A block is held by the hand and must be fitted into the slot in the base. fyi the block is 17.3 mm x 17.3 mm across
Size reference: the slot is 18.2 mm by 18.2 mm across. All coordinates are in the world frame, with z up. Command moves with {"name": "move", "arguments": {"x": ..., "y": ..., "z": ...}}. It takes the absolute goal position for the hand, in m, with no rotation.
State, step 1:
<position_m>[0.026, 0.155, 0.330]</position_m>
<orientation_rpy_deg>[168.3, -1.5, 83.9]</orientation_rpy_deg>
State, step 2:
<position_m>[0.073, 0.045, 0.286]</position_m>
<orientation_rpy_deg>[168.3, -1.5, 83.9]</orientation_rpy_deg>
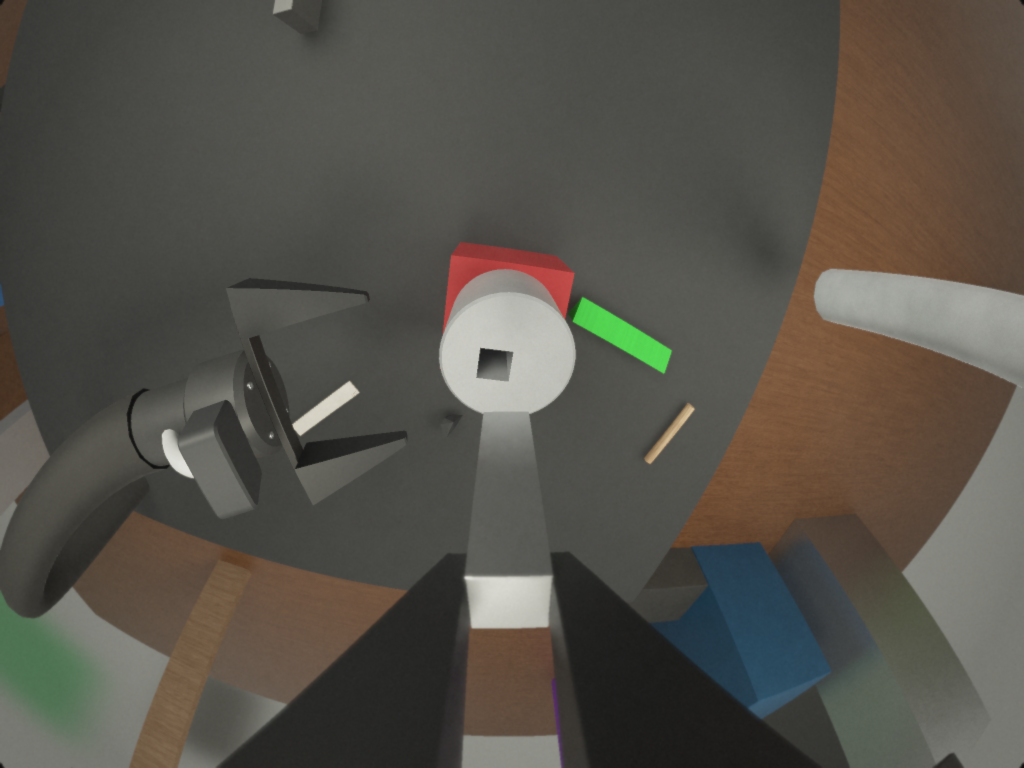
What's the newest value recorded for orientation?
[168.3, -1.5, 83.9]
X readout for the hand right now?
0.073 m
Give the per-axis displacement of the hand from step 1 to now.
[0.047, -0.110, -0.044]
